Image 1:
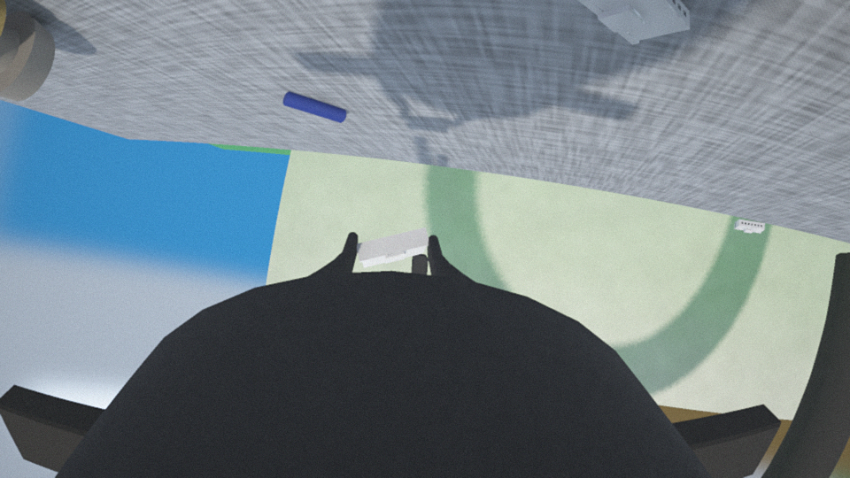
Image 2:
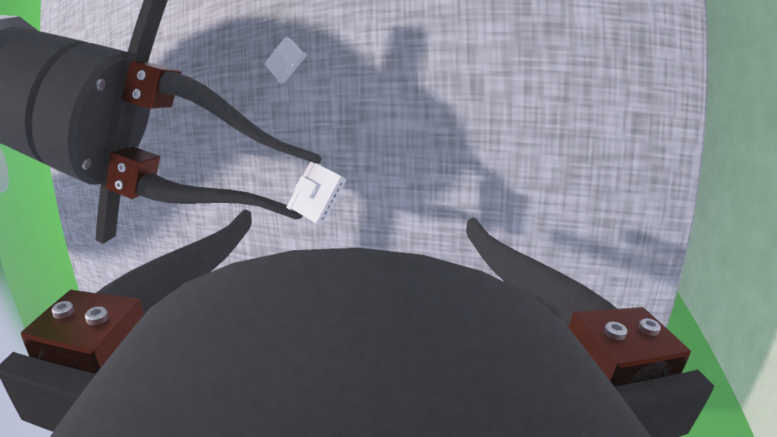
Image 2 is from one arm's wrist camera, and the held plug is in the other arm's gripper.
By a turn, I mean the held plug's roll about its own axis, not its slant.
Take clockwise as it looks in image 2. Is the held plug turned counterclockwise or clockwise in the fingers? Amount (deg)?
Clockwise, 16.1°

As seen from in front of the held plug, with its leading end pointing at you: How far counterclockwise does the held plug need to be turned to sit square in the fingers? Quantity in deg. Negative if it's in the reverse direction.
+16.1

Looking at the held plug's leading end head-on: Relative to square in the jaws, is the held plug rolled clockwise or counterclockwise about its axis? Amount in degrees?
Clockwise, 16.1°

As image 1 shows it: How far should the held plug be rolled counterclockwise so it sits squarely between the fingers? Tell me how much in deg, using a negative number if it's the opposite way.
-16.1

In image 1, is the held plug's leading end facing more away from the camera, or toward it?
Away
